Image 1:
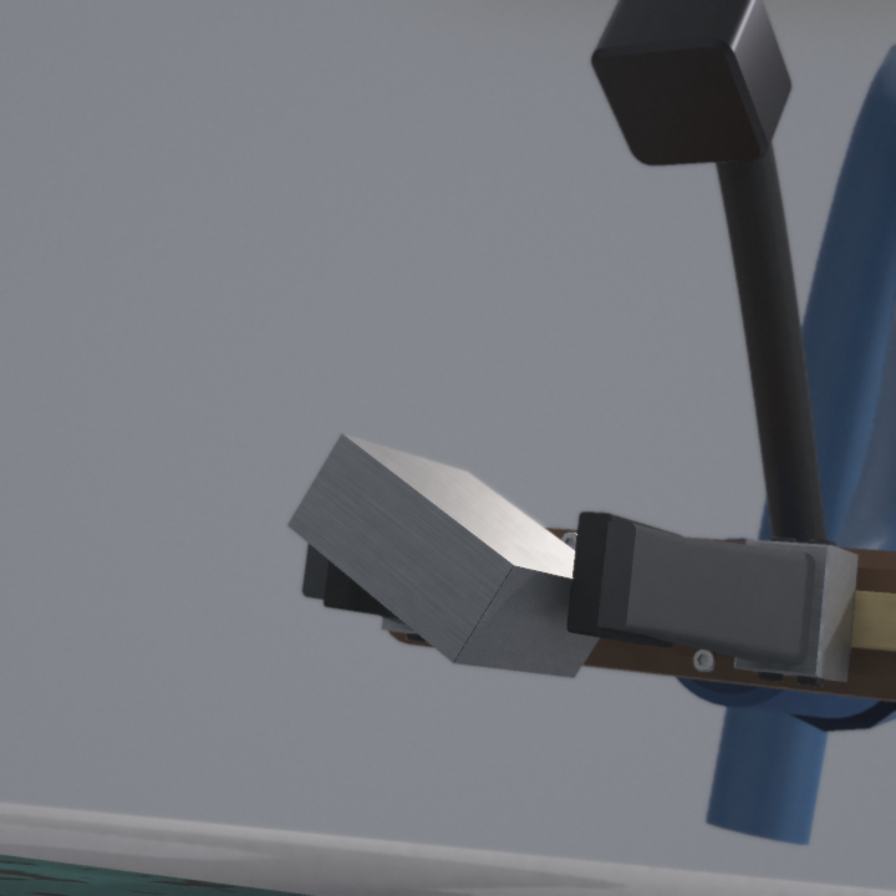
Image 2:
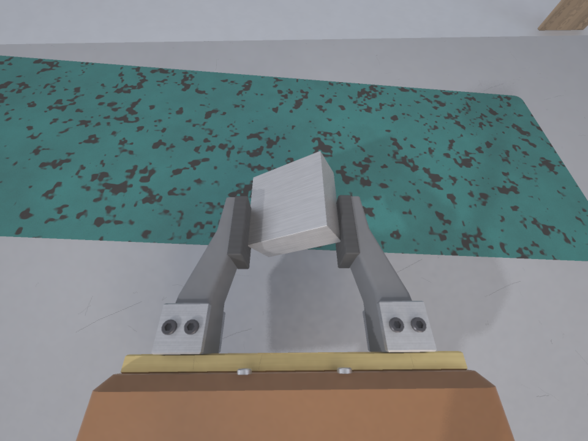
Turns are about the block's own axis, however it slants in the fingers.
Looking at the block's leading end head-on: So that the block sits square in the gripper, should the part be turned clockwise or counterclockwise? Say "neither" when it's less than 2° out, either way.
Counterclockwise
